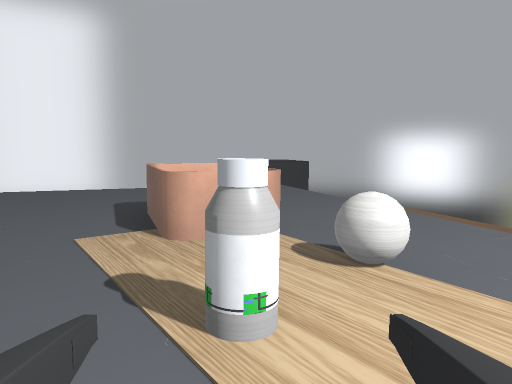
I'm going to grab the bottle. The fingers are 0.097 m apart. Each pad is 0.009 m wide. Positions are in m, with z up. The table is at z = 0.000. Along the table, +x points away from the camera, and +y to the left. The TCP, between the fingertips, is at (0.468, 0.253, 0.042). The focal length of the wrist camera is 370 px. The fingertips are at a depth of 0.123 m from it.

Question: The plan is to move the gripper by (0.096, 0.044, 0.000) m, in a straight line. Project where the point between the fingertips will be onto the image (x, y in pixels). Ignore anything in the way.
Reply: (175, 247)

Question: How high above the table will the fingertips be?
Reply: 0.042 m

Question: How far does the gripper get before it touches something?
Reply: About 0.084 m
